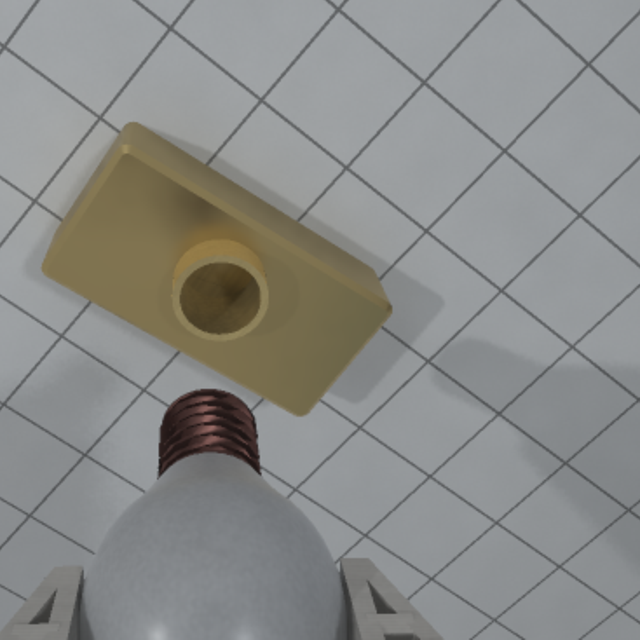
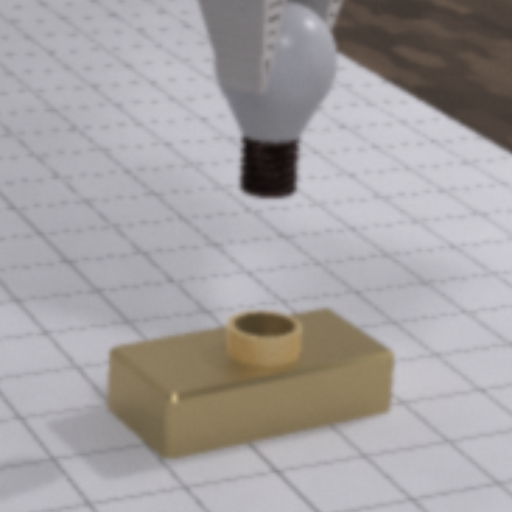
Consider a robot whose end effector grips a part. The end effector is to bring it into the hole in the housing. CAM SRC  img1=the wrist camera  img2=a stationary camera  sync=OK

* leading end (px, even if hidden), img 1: (208, 426)
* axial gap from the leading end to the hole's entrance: 39.5 mm
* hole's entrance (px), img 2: (264, 324)
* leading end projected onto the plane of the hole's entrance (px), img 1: (205, 311)
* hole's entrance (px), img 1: (220, 298)
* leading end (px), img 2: (267, 189)
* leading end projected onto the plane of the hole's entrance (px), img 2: (259, 318)
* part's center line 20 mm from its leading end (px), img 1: (210, 512)
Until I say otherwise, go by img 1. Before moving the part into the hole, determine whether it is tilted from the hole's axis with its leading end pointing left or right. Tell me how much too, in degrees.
0 degrees
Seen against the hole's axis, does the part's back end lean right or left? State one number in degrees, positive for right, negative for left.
0
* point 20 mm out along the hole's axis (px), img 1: (223, 348)
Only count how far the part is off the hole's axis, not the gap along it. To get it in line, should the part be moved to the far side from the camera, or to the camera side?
To the camera side, 3.0 mm.
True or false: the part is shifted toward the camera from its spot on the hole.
False
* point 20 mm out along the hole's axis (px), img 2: (268, 259)
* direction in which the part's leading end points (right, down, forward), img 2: [-0.07, 0.94, 0.34]
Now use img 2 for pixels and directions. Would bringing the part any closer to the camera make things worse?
No
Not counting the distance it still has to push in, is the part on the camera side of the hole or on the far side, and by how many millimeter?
On the far side, 4.4 mm.
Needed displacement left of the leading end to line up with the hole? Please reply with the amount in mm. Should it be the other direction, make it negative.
-1.5
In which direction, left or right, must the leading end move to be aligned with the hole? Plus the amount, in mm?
1.5 mm right
